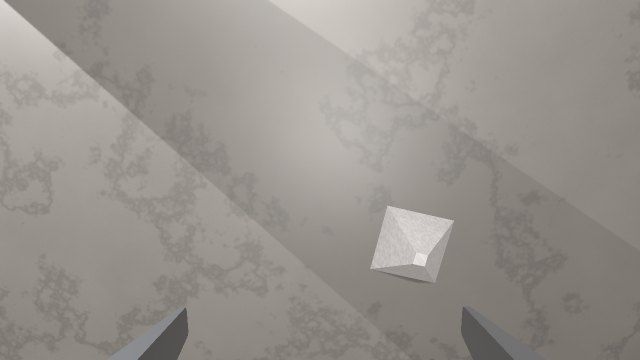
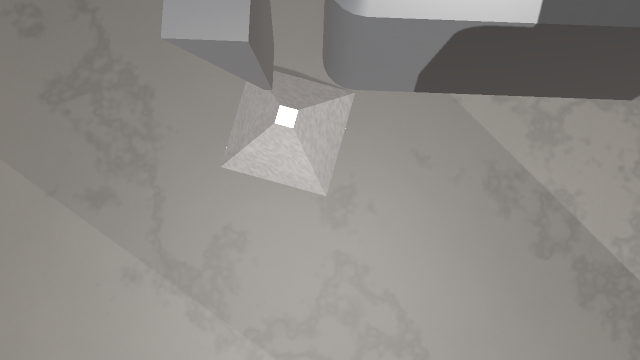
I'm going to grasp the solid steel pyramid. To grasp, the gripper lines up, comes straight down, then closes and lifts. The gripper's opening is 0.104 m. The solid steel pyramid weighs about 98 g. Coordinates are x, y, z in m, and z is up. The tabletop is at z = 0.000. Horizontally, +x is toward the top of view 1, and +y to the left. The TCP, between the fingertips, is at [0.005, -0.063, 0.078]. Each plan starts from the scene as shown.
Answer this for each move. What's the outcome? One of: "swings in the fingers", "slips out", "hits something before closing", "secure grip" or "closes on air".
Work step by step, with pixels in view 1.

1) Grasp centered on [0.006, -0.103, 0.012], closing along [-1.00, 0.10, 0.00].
Open fingertips: [383, 337] and [410, 157]
Their height above the table: 0.012 m
Way in: clear.
The fingers overlap it by 0.007 m from their tips.
They meet a corner or a slope.
That's too steep for friction to hold.
Answer: slips out

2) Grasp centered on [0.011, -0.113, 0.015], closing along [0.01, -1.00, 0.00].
Open fingertips: [320, 246] and [516, 245]
Their height above the table: 0.015 m
Way in: clear.
The fingers overlap it by 0.006 m from their tips.
They meet a corner or a slope.
That's too steep for friction to hold.
Answer: slips out
